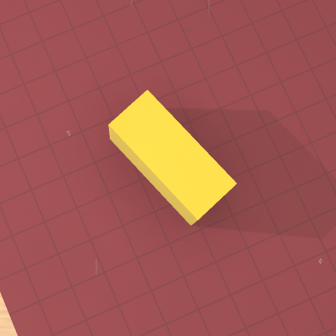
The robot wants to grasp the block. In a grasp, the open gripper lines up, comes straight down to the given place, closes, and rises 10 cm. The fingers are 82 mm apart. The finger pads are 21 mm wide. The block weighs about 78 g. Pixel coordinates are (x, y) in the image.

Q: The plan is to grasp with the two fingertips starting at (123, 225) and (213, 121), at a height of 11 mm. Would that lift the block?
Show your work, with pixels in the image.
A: Way in: clear.
The fingers overlap it by 30 mm from their tips.
Width at the pads: 30 mm
Once gripped, the pads press on it head-on.
Weight: about 78 g
Center of mass: (169, 160), 4 mm horizontally from the middle of where it's gripped
The pads can hold that.
Answer: Yes
